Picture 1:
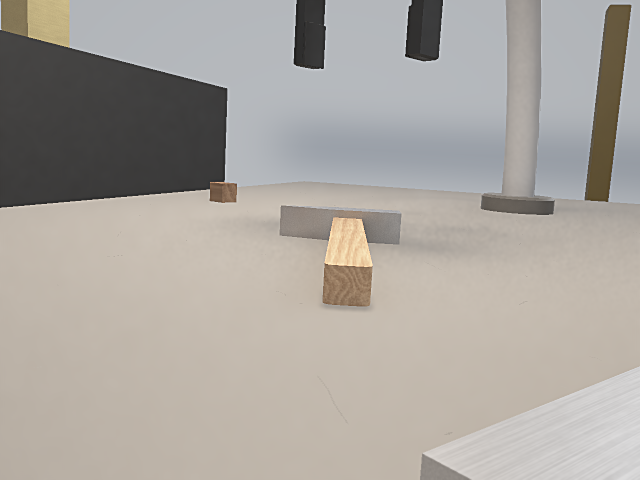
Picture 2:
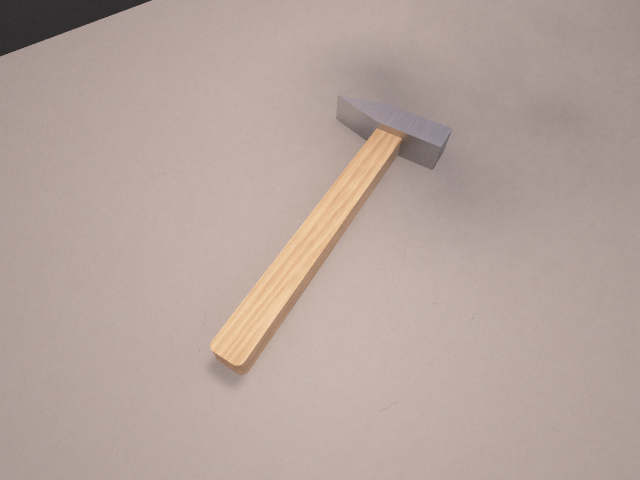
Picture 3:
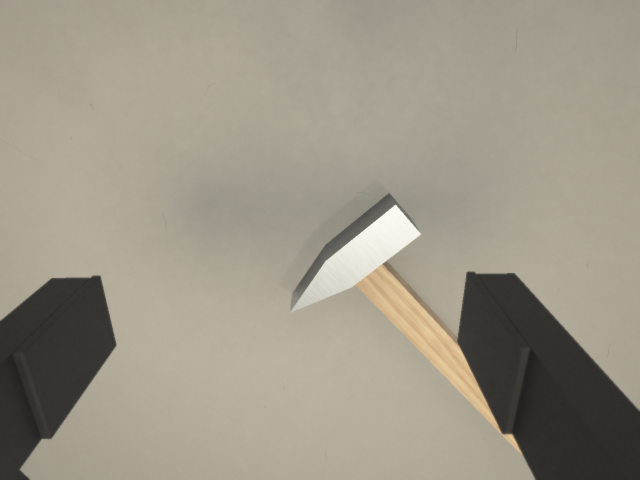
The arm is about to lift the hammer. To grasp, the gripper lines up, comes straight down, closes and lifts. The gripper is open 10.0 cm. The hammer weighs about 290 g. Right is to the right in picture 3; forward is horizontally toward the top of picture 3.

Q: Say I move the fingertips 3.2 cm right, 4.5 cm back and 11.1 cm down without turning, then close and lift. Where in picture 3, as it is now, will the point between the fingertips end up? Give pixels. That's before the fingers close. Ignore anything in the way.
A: [358, 271]

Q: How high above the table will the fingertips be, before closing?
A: 1.9 cm

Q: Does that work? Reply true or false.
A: true

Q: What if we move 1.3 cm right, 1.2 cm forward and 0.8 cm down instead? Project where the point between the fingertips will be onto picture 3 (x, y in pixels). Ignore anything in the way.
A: [329, 259]

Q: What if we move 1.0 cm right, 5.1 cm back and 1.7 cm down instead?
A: [320, 404]

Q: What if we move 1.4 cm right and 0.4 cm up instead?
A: [333, 317]

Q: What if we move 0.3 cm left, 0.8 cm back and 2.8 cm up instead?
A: [263, 402]
